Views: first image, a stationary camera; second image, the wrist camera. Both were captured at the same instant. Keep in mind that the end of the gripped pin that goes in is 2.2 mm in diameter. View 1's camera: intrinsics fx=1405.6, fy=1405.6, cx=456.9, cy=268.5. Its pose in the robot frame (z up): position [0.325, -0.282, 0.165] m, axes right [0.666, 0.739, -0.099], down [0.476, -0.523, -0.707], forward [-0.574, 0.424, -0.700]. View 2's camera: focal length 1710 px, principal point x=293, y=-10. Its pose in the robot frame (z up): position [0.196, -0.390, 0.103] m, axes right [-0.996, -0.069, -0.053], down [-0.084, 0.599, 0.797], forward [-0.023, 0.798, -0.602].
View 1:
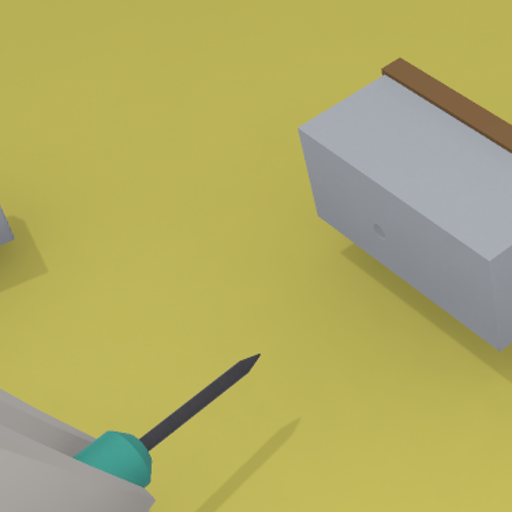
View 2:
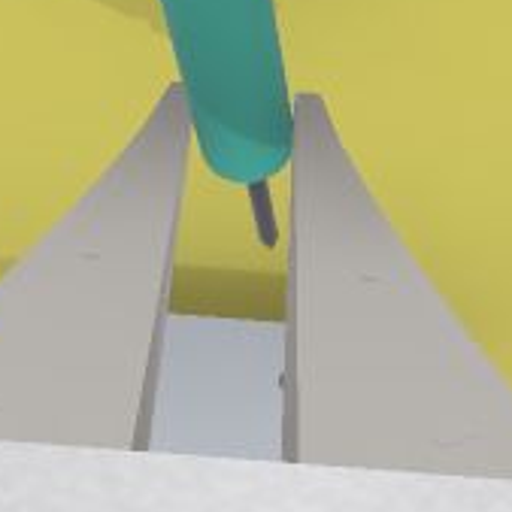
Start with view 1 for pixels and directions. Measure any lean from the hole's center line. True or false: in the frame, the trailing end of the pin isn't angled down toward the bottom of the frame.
False
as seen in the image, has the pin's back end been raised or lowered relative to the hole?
it's been lowered.
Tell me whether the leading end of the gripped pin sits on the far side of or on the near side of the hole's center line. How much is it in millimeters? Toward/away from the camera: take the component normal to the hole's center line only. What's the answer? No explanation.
0 mm
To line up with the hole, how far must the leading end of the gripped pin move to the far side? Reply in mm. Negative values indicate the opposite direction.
0
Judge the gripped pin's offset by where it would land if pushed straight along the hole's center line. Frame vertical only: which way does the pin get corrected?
Toward the top
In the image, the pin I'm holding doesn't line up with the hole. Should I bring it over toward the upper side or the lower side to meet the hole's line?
upper
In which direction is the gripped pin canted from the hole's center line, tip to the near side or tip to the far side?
far side
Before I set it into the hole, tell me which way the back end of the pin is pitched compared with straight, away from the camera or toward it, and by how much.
Toward the camera by 8.9°
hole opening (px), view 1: x=379, y=231
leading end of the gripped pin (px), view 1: x=260, y=354
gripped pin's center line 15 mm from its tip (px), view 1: x=184, y=413
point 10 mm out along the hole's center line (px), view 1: x=329, y=264
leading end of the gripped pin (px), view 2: x=271, y=247
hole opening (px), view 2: x=289, y=381
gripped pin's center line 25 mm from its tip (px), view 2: x=248, y=143
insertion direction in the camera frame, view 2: [-0.07, 0.60, 0.80]
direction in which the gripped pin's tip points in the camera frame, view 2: [0.08, 0.54, 0.84]
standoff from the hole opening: 27 mm
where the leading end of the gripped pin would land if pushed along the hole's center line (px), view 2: x=258, y=353
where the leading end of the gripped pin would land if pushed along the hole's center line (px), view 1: x=398, y=259
